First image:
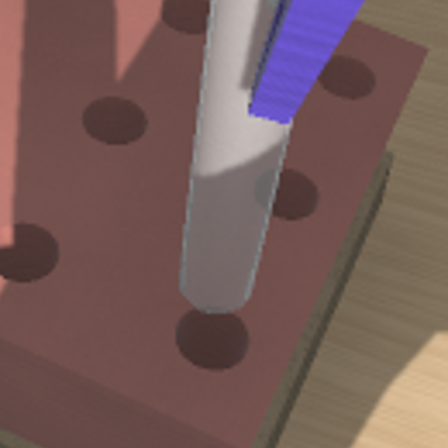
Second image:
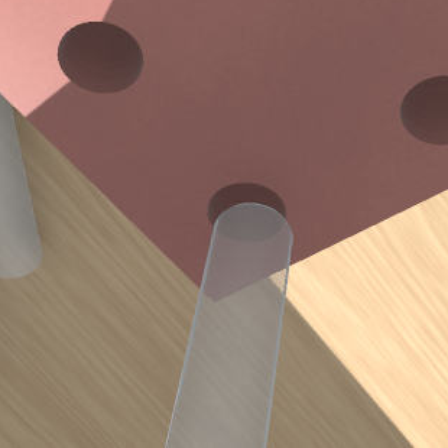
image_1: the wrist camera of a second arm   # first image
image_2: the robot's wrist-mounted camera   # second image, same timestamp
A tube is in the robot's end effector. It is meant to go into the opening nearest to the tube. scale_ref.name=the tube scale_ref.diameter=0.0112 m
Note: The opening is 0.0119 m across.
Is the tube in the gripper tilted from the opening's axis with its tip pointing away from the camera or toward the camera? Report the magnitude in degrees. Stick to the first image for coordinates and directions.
away, 3 degrees
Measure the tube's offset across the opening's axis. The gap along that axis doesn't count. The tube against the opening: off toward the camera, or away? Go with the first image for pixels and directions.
away
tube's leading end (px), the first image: x=215, y=285
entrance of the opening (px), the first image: x=212, y=337
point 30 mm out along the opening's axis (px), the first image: x=248, y=219
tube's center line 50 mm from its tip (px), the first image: x=259, y=35
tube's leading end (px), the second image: x=253, y=230
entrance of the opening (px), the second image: x=246, y=213
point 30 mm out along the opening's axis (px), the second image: x=234, y=373
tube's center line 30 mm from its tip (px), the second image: x=223, y=402
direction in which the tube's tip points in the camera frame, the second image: [0.15, -0.55, 0.83]
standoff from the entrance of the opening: 8.1 mm
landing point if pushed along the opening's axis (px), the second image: x=256, y=192
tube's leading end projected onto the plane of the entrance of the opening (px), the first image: x=207, y=314
